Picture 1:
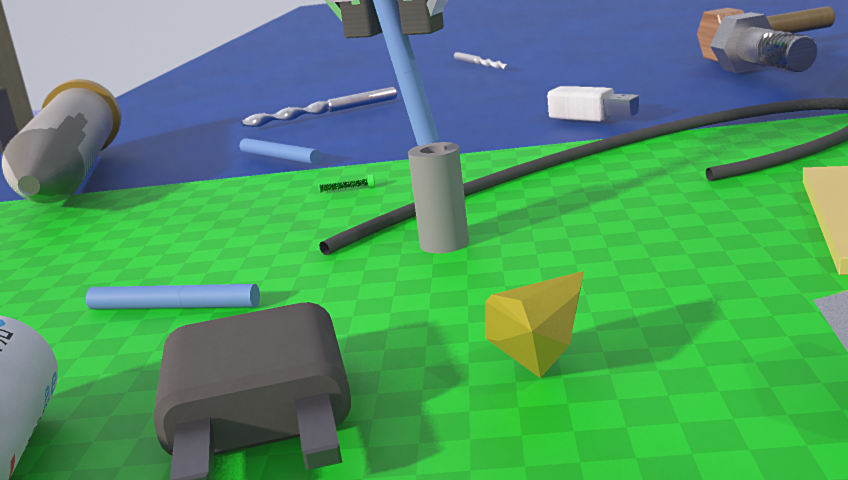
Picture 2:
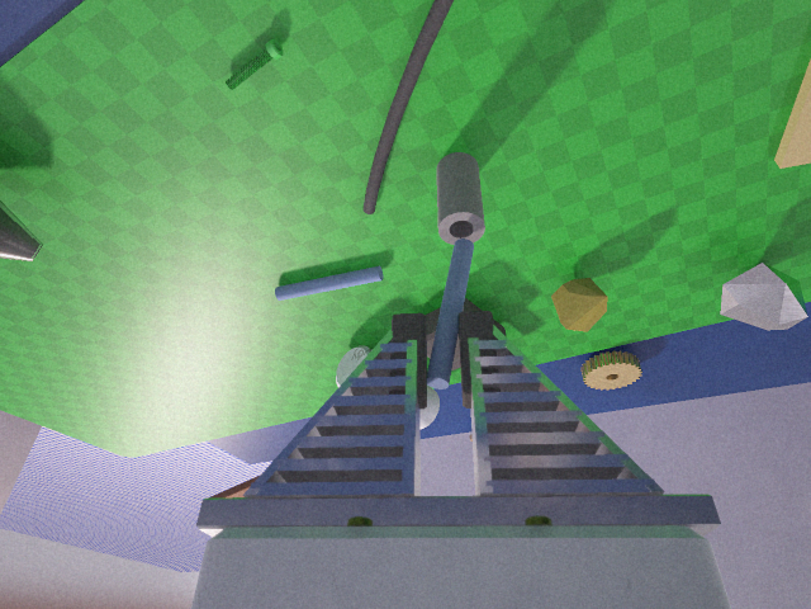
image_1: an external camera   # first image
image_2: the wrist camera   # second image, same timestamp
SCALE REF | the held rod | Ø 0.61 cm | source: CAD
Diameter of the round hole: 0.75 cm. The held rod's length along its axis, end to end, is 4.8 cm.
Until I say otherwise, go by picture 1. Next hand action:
Swing the held rod's tail end 10° to the right and 5° nearer to the camera, pivoting on its tip. Move the held rod 0.0011 m to the right and 0.0036 m further from the camera. Then guide it straight in.
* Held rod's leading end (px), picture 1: (428, 141)
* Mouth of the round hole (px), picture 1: (433, 149)
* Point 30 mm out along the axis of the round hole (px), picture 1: (420, 41)
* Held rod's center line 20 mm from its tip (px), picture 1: (406, 71)
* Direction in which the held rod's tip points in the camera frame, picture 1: [0.29, 0.92, 0.26]
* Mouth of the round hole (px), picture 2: (461, 229)
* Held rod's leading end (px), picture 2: (464, 245)
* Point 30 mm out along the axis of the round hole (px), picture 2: (467, 308)
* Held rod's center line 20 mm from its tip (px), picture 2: (454, 296)
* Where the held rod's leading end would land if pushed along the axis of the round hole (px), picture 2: (463, 238)
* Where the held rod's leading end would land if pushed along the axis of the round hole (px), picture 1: (429, 153)
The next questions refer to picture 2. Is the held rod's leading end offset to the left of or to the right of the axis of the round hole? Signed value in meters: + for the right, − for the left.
0.0004
